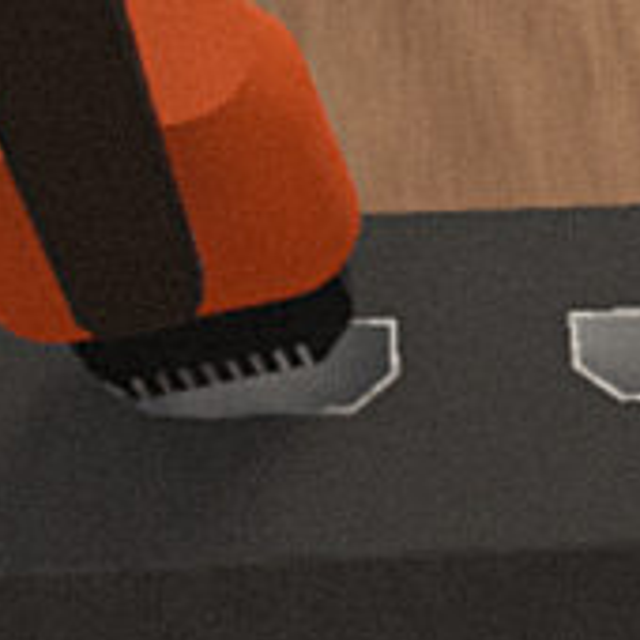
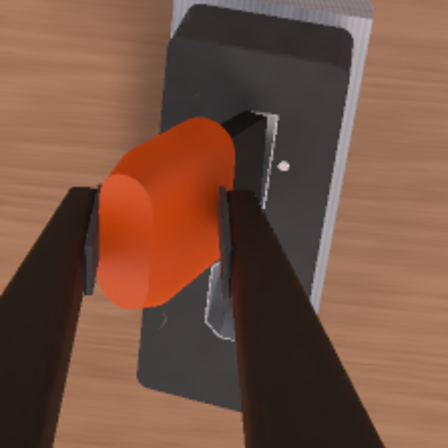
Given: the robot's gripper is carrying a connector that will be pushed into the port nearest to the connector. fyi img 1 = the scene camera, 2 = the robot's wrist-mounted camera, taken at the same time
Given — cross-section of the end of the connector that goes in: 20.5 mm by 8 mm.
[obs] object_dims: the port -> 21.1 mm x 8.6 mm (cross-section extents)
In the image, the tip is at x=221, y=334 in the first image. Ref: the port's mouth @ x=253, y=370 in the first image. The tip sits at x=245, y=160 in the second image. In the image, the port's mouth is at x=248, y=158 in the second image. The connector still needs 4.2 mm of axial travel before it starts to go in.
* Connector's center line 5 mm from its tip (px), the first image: x=205, y=306
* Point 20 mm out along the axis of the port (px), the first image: x=225, y=173
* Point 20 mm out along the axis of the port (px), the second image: x=231, y=216
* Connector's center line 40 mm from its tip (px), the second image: x=126, y=240
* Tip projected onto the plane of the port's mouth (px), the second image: x=248, y=149
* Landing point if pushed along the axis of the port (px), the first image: x=227, y=373

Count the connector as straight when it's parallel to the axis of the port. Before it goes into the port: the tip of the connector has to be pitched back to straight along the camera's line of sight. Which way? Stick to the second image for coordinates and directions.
Toward the lens

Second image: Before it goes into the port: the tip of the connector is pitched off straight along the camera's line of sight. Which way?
Away from the lens

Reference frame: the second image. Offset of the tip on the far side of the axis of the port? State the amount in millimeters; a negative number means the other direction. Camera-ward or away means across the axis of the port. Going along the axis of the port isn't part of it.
-1.9

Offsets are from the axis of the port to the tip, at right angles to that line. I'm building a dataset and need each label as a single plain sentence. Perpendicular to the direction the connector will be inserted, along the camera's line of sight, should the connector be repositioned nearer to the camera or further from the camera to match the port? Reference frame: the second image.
It should be repositioned further from the camera.

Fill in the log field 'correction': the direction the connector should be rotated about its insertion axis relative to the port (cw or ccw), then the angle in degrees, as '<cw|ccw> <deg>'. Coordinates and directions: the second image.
cw 5.5
